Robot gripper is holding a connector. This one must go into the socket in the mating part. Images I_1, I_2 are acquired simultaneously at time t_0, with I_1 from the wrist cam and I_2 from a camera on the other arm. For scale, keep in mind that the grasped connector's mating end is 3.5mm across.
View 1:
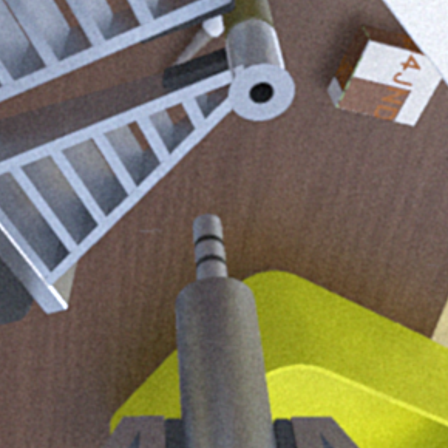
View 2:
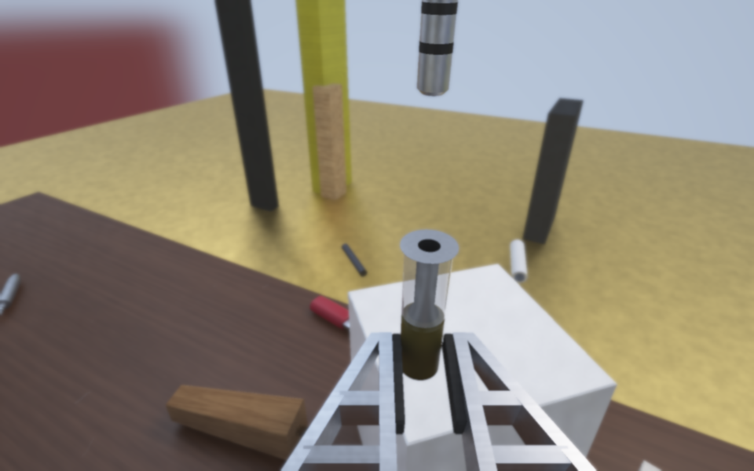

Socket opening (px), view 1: (261, 92)
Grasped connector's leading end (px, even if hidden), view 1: (206, 222)
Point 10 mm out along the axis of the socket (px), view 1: (269, 131)
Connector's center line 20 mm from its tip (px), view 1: (218, 345)
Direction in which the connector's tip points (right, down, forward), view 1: [0.00, -0.68, 0.73]
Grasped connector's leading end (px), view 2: (432, 93)
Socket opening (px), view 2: (429, 245)
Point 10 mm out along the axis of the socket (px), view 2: (433, 191)
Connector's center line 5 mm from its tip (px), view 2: (436, 43)
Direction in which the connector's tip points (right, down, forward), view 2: [-0.01, 0.83, 0.56]
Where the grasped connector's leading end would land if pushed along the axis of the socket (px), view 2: (418, 283)
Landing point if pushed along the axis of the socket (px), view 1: (195, 103)
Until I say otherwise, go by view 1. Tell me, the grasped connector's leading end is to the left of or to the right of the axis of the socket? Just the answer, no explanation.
Left
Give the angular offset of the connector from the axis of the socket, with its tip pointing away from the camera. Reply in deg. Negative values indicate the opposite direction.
-0.4
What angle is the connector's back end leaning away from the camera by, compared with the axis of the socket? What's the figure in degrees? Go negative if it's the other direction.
0.4
